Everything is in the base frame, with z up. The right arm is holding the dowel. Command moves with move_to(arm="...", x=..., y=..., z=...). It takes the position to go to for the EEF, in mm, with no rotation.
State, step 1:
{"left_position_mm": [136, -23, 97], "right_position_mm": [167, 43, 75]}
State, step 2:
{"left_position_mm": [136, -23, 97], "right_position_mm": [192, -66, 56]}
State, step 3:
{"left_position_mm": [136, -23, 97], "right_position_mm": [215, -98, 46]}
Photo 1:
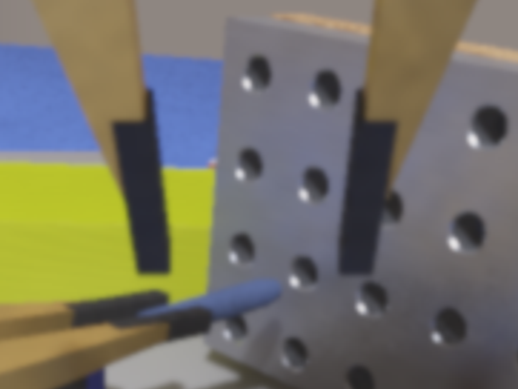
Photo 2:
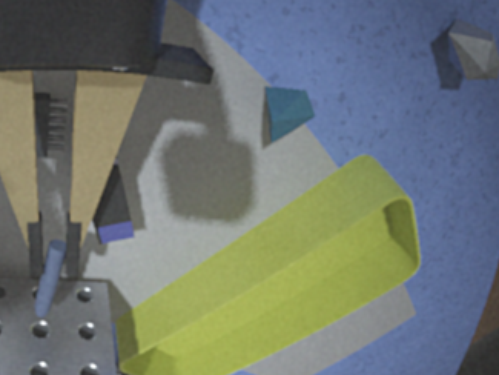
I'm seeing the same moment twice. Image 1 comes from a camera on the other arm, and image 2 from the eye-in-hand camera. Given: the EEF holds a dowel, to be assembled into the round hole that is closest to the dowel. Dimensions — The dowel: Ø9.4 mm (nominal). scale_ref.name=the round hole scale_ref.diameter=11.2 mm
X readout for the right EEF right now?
215 mm
